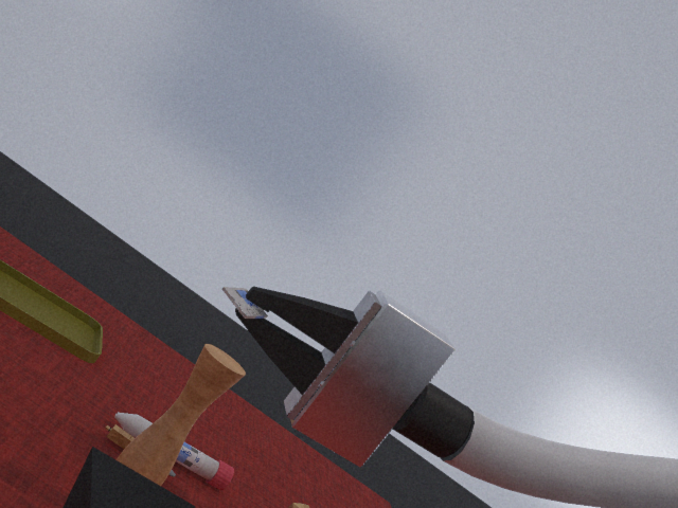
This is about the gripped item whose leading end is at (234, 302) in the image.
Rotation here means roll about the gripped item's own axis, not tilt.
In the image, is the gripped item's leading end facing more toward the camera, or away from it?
Toward

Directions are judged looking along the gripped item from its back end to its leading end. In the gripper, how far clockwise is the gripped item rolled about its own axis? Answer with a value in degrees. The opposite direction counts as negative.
-10

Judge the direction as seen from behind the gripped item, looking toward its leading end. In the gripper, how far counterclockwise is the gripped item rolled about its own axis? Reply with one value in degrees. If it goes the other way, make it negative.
10

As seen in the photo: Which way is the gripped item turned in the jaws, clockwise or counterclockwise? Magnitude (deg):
10 deg clockwise
